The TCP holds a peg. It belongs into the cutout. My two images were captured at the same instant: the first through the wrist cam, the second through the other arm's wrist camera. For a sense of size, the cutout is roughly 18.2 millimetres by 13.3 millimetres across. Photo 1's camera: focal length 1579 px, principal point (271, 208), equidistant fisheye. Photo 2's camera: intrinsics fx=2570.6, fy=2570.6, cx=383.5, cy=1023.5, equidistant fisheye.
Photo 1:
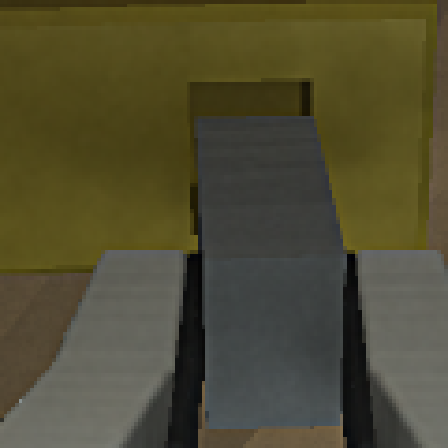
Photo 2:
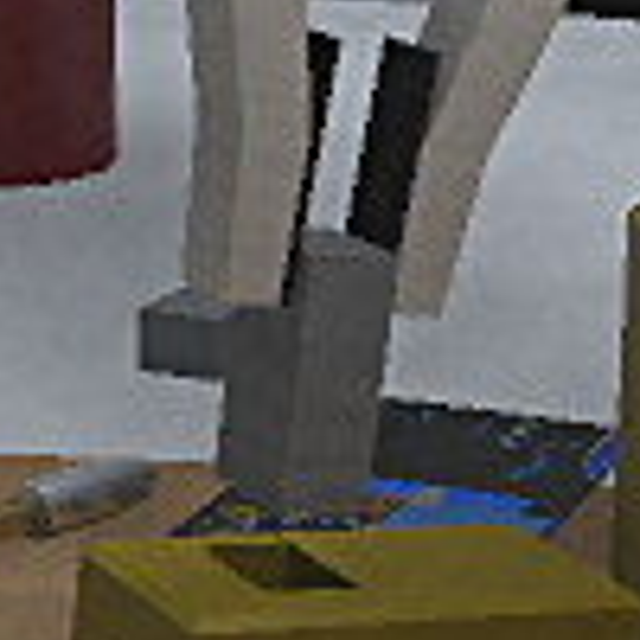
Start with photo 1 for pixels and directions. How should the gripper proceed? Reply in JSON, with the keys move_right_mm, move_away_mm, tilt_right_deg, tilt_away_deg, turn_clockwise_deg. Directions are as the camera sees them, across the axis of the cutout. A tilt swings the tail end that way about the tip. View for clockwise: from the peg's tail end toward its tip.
{"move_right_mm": 0.0, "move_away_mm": 0.3, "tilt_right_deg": 0, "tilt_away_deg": 0, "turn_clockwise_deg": 0}
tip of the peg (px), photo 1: (255, 192)
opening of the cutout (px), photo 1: (250, 159)
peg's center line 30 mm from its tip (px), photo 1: (273, 333)
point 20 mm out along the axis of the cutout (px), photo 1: (260, 238)
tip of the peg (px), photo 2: (288, 494)
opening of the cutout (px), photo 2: (277, 566)
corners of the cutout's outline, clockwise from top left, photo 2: (196, 546), (288, 541), (360, 587), (265, 593)
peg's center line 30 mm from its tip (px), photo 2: (318, 257)
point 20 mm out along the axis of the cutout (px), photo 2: (297, 412)
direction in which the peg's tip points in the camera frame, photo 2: [-0.13, 0.88, 0.46]
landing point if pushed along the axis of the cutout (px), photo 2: (278, 567)
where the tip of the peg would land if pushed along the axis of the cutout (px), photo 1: (250, 156)
